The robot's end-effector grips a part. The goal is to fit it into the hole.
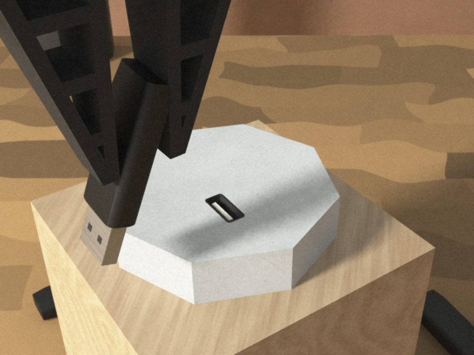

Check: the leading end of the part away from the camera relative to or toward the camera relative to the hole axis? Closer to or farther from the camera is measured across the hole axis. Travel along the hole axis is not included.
toward

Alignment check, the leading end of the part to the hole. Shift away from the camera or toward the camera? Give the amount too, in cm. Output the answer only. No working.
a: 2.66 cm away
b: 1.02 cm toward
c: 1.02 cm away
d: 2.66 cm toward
a

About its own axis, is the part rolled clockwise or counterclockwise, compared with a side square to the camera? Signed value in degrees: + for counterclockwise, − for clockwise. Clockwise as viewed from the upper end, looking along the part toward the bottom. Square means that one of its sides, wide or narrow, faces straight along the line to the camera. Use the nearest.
35.6

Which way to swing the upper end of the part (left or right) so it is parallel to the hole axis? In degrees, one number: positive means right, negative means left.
-19.8

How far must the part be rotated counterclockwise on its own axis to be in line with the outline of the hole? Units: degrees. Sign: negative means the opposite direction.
-2.6

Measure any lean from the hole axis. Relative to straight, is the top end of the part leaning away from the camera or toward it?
It leans 6.1 degrees away from the camera.

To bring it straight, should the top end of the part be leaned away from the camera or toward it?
Lean it 6.1 degrees toward the camera.

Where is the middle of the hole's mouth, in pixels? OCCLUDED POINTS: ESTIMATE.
[224, 207]

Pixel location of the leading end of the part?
[97, 251]

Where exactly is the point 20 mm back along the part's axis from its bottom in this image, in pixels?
[116, 183]

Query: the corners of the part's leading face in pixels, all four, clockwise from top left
[79, 238], [94, 236], [116, 264], [100, 266]

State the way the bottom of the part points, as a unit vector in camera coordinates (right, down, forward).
[-0.30, 0.85, 0.42]

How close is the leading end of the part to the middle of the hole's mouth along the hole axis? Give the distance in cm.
1.12 cm

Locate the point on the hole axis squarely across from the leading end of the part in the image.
[223, 176]

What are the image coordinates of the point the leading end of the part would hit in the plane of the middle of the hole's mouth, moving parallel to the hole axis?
[103, 283]
